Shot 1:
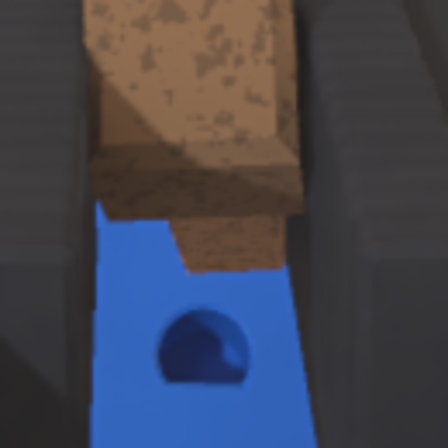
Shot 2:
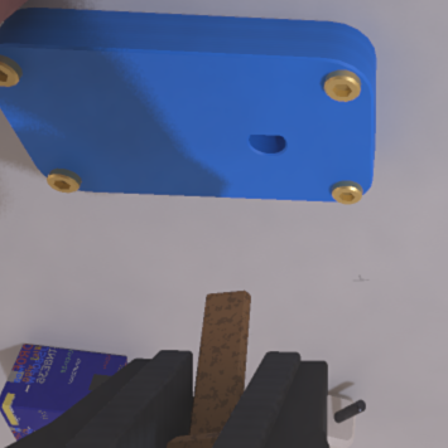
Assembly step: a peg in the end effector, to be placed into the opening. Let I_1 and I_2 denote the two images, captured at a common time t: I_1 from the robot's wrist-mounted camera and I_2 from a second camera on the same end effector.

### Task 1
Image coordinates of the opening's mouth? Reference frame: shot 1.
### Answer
(204, 354)
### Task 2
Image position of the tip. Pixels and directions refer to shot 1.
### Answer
(234, 239)
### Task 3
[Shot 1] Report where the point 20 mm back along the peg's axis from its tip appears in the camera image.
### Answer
(208, 141)
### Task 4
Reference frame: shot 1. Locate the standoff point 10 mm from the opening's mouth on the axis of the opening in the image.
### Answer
(209, 327)
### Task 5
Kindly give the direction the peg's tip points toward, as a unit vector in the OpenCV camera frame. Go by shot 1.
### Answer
[0.10, 0.48, 0.87]
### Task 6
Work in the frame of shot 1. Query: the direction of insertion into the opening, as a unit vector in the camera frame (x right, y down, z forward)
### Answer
[-0.02, 0.47, 0.88]
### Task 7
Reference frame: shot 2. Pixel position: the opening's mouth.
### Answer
(267, 143)
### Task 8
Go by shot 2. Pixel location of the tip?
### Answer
(228, 297)
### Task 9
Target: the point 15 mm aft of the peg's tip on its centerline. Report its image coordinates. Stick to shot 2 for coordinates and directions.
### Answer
(219, 390)
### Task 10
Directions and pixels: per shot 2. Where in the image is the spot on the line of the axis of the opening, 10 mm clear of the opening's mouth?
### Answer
(257, 183)
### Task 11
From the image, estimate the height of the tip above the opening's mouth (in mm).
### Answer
33.3 mm
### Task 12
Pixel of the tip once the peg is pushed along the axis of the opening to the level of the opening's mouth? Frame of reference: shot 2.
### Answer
(264, 145)
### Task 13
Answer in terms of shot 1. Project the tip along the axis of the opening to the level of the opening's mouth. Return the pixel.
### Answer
(212, 346)
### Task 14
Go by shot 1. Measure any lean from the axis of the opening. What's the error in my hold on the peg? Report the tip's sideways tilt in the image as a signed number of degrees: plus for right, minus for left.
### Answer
7.0°
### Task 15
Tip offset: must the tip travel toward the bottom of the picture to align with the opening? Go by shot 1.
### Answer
Yes
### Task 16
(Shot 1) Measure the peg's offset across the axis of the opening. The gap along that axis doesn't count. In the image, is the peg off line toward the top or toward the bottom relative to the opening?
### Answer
Toward the top
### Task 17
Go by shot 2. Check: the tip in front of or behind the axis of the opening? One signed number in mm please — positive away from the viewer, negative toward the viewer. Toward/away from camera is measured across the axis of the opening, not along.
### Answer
0.8
